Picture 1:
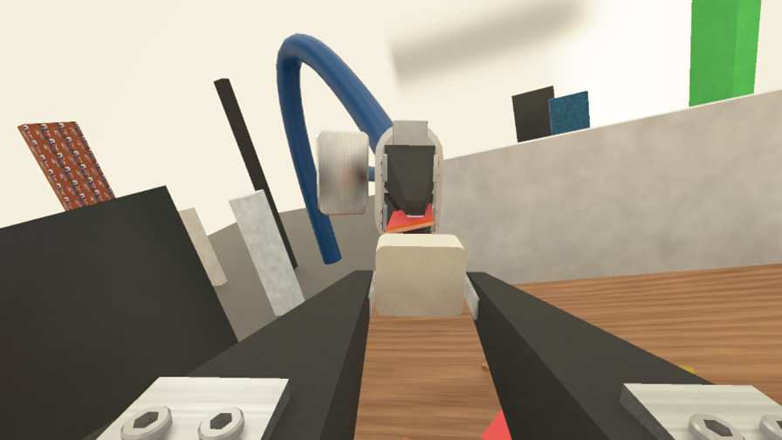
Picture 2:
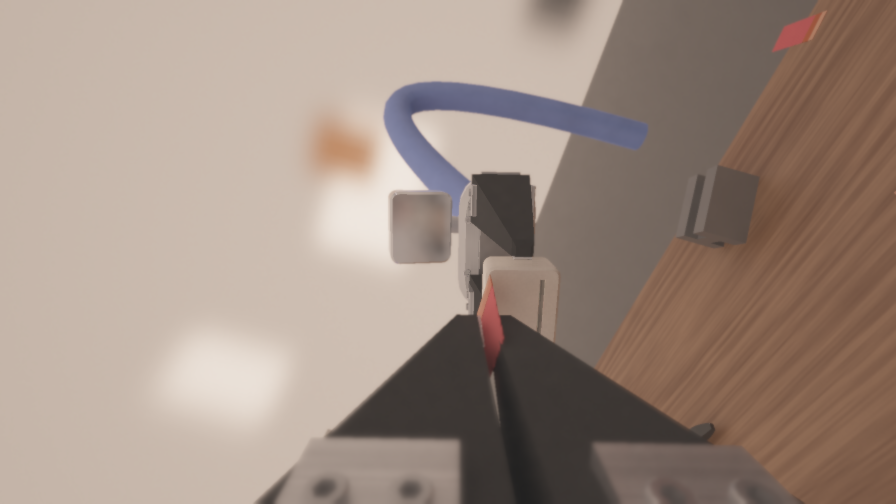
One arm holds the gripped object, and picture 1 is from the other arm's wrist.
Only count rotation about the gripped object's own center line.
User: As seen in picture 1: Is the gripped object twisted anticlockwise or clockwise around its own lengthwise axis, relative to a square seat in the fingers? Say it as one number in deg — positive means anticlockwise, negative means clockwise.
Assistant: +14
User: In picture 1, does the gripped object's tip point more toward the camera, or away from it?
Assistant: toward
